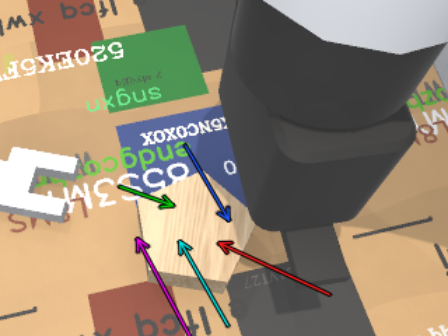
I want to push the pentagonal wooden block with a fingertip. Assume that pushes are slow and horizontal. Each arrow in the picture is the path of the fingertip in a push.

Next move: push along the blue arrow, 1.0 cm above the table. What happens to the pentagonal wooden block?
It slides, and turns clockwise by about 40° (seen from above).
